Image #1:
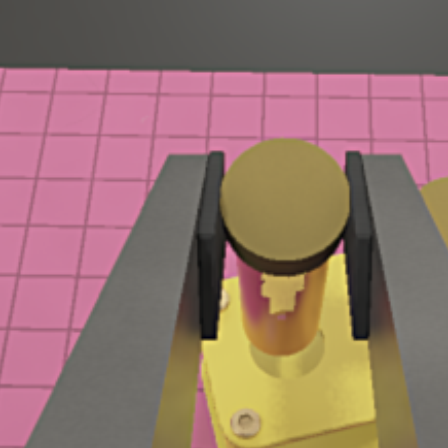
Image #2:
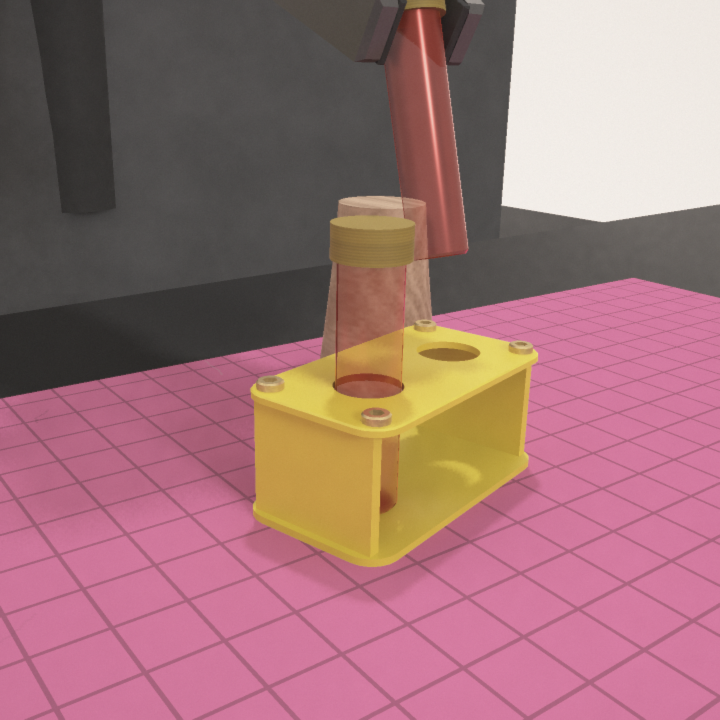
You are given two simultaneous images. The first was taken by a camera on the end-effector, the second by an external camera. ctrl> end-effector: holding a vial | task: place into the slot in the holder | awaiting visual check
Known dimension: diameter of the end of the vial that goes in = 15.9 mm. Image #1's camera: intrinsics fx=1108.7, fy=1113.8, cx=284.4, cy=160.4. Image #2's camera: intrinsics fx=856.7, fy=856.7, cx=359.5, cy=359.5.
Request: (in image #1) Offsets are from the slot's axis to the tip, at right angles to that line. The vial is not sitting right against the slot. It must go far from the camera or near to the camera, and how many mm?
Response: Far from the camera, by 7.0 mm.

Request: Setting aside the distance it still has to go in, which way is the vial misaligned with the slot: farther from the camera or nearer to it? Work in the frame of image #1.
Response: Nearer

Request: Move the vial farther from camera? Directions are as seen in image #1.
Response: Yes

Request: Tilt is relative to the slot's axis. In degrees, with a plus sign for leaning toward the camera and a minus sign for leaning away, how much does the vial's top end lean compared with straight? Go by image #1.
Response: +14°

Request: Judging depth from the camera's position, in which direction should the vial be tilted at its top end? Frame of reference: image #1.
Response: Away from the camera's position

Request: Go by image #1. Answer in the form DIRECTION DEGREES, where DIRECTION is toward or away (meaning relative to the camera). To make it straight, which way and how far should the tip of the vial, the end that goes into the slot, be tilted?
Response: toward 14

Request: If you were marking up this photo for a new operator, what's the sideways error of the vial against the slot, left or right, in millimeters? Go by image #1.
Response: Left, 1.4 mm

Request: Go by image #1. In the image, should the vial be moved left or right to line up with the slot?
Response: Right
